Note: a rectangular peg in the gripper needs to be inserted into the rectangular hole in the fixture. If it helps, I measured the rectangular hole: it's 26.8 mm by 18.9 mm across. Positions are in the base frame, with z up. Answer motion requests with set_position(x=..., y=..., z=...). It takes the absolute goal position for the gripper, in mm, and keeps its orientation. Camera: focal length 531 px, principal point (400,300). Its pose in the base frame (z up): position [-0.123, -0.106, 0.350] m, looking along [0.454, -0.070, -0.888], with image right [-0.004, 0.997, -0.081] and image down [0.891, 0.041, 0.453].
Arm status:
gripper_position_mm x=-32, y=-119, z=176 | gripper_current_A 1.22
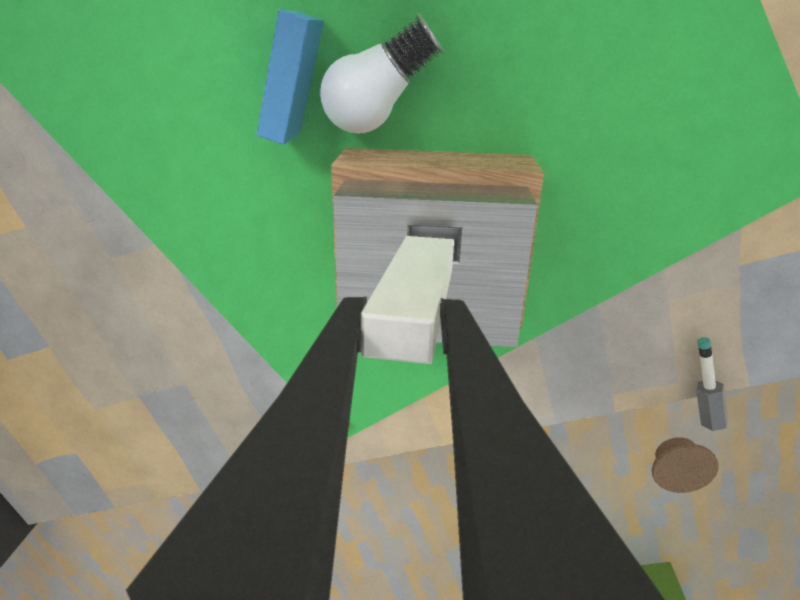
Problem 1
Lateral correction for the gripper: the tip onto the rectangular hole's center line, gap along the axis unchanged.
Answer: set_position(x=-31, y=-117, z=176)
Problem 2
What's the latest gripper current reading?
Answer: 1.22 A
